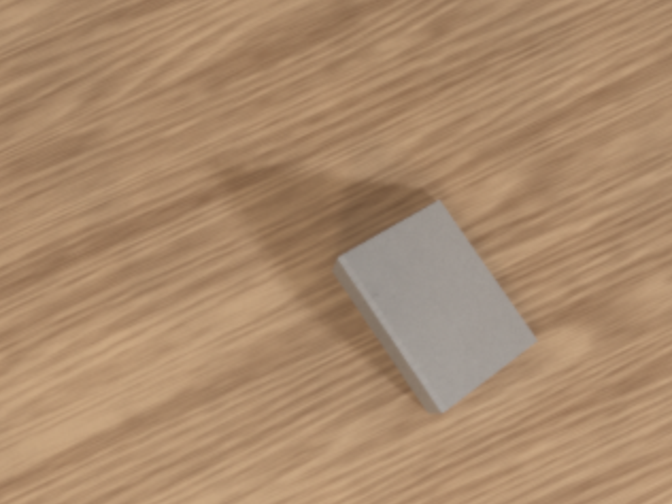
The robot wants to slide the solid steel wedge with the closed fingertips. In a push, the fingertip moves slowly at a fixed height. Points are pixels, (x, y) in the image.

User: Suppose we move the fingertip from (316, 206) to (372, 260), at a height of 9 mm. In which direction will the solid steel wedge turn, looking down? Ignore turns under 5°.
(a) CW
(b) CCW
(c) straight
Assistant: c
